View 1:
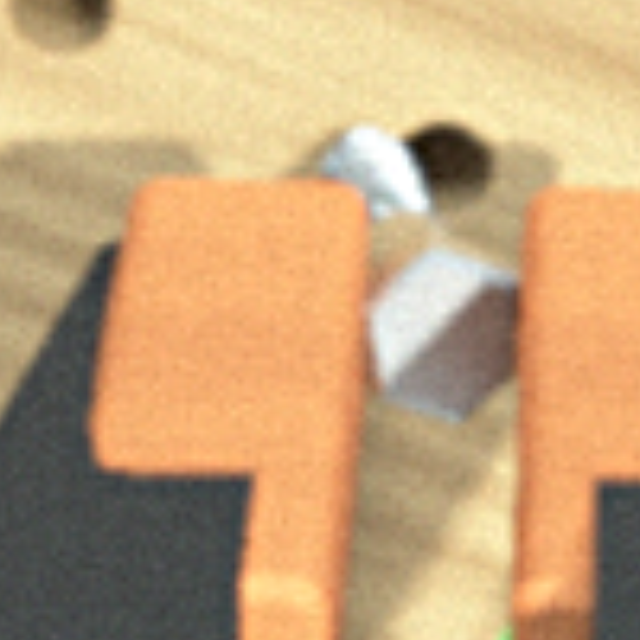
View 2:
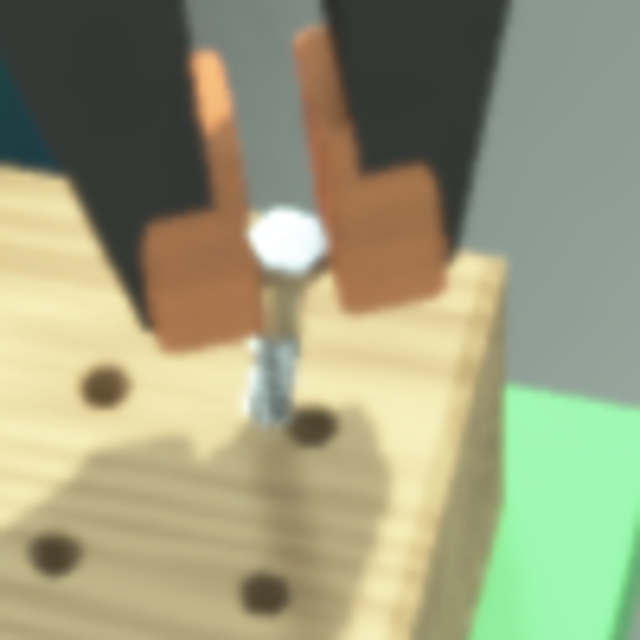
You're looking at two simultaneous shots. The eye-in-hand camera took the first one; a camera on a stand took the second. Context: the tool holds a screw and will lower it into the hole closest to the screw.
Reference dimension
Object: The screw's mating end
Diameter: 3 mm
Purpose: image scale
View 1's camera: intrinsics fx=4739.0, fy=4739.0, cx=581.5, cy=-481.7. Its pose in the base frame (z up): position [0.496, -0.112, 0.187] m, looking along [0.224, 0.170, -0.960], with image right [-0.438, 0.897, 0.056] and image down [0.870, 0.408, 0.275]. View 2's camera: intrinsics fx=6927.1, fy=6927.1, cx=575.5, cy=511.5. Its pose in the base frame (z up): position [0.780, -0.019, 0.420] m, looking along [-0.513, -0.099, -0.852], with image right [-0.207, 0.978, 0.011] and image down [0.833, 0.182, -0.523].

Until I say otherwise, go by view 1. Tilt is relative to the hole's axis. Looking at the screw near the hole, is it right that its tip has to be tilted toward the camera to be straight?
Yes
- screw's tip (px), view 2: (269, 410)
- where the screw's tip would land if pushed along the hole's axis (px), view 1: (365, 154)
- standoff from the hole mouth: 2 mm
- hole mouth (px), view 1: (442, 173)
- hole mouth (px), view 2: (310, 424)
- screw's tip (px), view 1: (365, 174)
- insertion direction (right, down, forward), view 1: [-0.06, -0.28, 0.96]
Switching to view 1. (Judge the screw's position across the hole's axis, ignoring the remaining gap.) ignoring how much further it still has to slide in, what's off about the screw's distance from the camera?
it's too close
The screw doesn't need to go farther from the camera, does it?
Yes, it does.
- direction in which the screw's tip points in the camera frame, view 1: [-0.19, -0.16, 0.97]
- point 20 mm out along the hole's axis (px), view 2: (303, 251)
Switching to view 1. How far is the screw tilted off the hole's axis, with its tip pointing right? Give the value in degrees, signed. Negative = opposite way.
-8
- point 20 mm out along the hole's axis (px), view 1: (462, 458)
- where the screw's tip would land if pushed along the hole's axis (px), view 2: (270, 423)
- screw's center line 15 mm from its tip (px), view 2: (288, 254)
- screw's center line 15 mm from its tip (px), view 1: (439, 324)
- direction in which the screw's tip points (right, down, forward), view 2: [-0.11, 0.64, 0.76]
